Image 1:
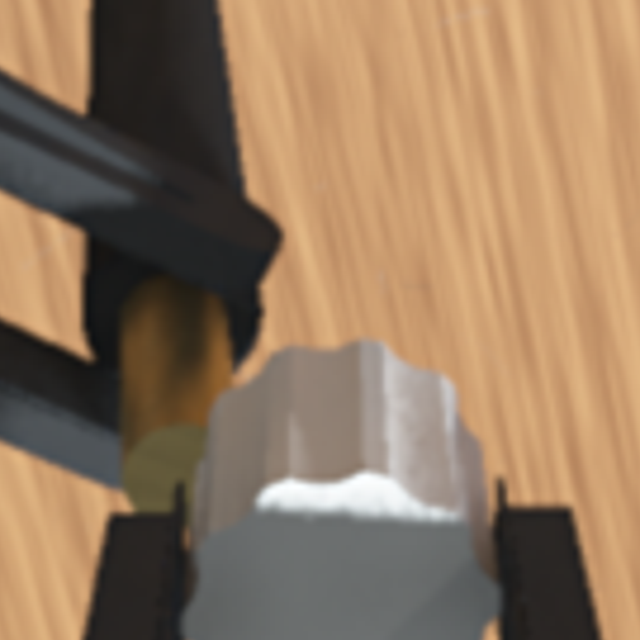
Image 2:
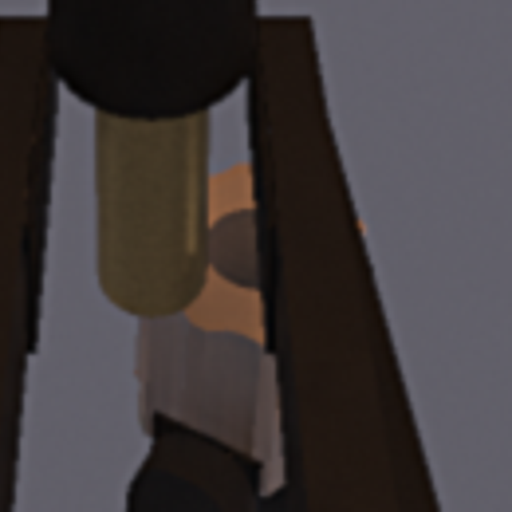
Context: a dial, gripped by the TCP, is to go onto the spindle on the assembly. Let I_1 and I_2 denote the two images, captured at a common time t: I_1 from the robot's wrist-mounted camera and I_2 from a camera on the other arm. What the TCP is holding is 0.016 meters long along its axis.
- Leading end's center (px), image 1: (340, 464)
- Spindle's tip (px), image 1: (182, 477)
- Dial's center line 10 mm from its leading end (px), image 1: (341, 552)
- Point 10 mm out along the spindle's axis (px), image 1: (187, 561)
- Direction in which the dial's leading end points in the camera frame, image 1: [-0.02, -0.29, 0.96]
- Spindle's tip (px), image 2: (152, 269)
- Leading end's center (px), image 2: (257, 248)
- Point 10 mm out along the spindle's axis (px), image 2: (152, 357)
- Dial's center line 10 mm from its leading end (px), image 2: (249, 340)
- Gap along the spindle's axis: 6.4 mm
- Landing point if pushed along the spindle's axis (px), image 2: (259, 192)
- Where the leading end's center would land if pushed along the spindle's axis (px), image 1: (330, 414)
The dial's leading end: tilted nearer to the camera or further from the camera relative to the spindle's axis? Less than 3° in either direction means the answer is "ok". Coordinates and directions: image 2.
Further
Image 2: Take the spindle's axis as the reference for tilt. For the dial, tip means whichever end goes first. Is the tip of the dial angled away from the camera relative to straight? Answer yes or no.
yes
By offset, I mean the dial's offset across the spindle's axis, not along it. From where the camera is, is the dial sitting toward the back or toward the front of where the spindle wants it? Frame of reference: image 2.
back
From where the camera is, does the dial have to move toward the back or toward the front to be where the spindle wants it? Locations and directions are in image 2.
front
